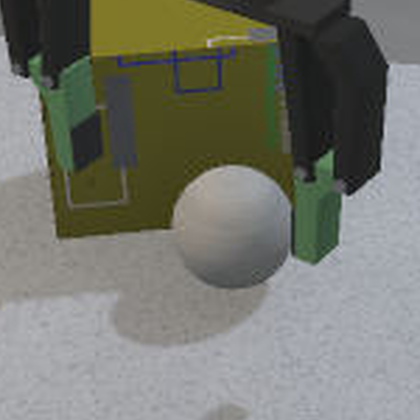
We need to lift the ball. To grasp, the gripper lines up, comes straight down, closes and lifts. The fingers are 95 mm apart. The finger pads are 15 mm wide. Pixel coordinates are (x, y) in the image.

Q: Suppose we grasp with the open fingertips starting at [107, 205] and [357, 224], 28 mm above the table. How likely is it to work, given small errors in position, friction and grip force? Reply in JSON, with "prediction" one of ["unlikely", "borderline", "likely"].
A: {"prediction": "borderline"}
